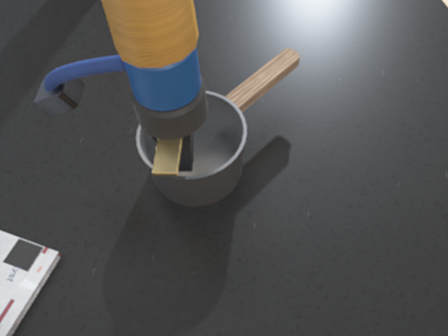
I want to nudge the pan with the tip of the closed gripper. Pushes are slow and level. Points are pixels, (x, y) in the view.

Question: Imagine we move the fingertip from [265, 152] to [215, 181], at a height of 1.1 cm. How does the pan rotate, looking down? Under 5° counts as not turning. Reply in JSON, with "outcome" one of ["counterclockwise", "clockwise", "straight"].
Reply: {"outcome": "clockwise"}
